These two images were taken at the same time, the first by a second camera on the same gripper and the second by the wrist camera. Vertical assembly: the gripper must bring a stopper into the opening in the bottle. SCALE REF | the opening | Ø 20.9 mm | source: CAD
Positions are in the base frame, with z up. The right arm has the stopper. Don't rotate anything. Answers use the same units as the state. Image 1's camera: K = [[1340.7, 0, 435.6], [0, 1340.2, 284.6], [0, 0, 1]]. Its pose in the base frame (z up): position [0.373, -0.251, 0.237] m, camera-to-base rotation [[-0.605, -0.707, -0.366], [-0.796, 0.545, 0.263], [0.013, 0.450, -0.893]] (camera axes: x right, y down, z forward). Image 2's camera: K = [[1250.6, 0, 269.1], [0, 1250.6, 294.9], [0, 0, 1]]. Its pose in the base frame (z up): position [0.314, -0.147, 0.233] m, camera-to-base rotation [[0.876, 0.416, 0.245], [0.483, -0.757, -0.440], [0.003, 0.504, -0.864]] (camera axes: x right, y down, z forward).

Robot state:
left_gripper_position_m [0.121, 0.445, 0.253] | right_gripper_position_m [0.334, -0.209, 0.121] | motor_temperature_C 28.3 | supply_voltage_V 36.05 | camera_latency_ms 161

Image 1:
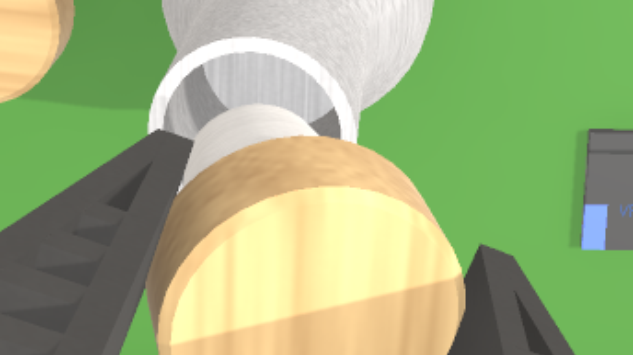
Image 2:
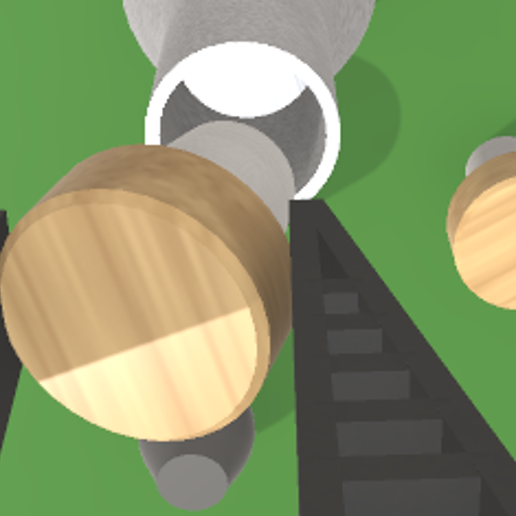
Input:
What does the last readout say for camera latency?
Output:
161 ms
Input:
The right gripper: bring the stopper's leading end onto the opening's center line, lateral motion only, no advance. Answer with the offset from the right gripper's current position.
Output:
[0.000, 0.001, 0.000]
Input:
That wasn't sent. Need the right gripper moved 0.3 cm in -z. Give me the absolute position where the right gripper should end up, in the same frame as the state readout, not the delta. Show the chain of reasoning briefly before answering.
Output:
Now at [0.334, -0.209, 0.121]
Move by [0.000, 0.000, -0.003]
x: 0.334 + 0.000 = 0.334
y: -0.209 + 0.000 = -0.209
z: 0.121 - 0.003 = 0.118
=> [0.334, -0.209, 0.118]
